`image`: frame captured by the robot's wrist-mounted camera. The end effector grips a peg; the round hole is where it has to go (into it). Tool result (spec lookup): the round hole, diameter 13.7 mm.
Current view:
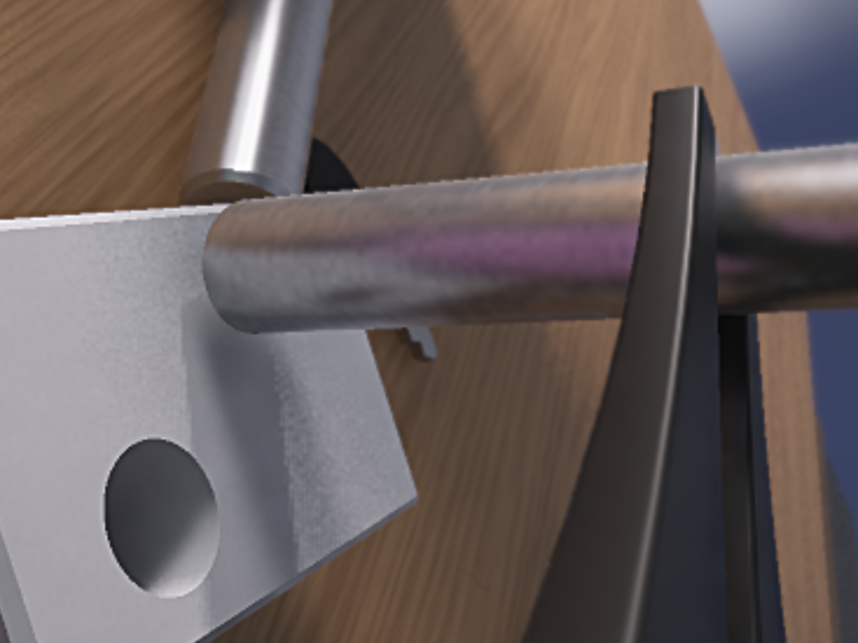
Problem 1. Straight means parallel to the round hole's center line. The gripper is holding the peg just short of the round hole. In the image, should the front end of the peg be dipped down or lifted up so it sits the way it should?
down

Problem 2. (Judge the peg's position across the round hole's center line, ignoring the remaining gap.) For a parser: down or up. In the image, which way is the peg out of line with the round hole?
up

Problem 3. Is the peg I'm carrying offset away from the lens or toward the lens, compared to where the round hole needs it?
It's offset away from the lens.

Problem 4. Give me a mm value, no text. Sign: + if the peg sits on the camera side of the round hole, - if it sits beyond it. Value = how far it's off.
-17.4

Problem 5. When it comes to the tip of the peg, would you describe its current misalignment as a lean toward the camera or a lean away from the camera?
Away

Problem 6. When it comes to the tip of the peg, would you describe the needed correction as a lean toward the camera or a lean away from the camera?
Toward

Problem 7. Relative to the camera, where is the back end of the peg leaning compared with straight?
Toward the camera
